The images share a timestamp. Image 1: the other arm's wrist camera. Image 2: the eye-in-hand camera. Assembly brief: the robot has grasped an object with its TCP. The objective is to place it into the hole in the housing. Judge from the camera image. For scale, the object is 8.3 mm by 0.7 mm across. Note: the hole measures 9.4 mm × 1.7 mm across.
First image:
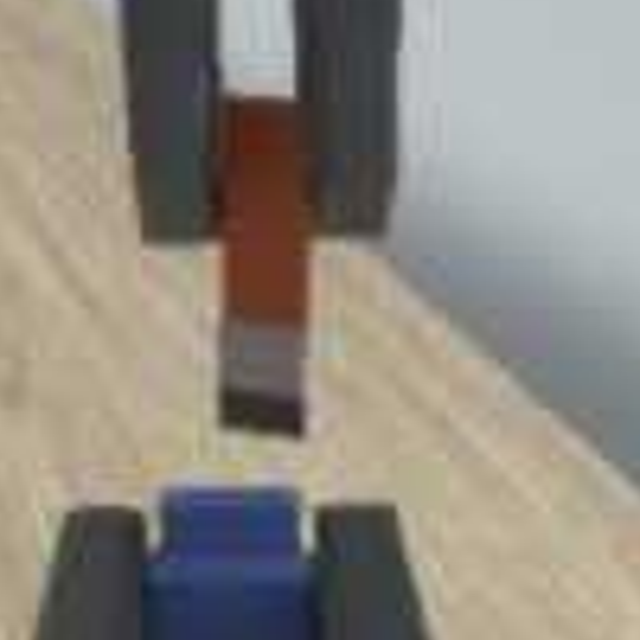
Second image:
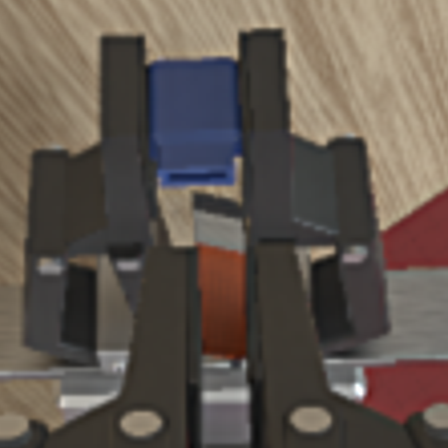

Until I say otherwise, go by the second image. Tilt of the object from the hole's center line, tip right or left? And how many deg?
Left, 2°

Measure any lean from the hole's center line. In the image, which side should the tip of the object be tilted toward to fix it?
Right

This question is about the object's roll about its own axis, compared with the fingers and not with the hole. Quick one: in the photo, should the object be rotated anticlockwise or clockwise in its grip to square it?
It should be rotated anticlockwise in its grip.

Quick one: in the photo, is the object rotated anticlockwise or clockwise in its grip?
It's rotated clockwise in its grip.

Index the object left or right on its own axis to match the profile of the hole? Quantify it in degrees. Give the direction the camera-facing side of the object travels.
Unclear from this view: probably between 31° left and 0°. I'd look again from closer, or from another side.

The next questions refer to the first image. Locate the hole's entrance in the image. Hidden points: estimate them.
(229, 494)

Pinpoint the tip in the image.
(261, 434)

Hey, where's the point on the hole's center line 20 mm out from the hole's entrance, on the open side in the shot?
(226, 271)

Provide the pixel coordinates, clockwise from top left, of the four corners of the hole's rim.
(176, 492), (281, 490), (282, 496), (176, 498)

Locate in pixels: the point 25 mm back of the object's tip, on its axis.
(268, 149)

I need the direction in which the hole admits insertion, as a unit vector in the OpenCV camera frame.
[0.02, 0.95, 0.31]

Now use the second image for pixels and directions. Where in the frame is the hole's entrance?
(196, 177)

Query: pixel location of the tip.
(215, 196)

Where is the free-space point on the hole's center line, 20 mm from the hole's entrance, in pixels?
(200, 281)

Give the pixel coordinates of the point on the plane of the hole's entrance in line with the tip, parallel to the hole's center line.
(214, 171)

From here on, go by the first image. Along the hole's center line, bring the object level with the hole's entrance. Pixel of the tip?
(261, 489)

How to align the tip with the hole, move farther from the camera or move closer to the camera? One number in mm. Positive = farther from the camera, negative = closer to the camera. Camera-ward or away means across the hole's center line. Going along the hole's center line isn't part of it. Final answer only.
-1
